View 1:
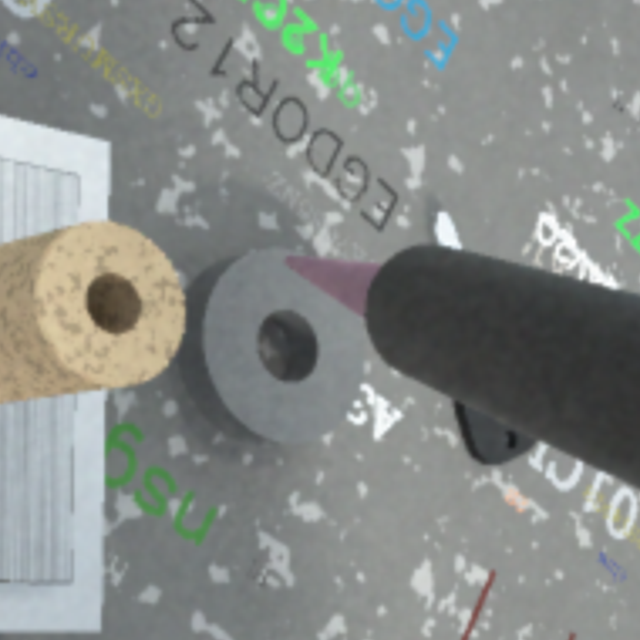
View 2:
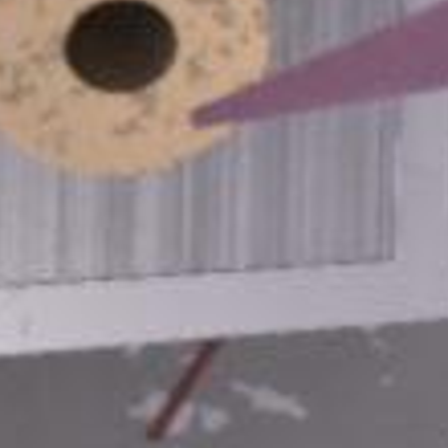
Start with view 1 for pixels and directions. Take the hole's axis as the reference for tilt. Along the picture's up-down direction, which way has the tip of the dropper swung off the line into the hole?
Upward
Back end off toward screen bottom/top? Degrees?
Toward screen bottom, 8°
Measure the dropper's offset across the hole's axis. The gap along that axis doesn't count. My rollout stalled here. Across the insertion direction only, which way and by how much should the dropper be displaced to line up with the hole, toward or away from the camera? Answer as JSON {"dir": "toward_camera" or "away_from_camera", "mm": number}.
{"dir": "away_from_camera", "mm": 2.2}
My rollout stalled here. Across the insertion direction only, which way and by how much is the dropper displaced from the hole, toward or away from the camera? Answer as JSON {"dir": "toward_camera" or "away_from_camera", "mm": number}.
{"dir": "toward_camera", "mm": 2.2}
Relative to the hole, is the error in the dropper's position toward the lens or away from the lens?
Toward the lens
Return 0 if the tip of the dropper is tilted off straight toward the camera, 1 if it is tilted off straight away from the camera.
1
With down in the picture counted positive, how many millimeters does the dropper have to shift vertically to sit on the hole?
0.7 mm
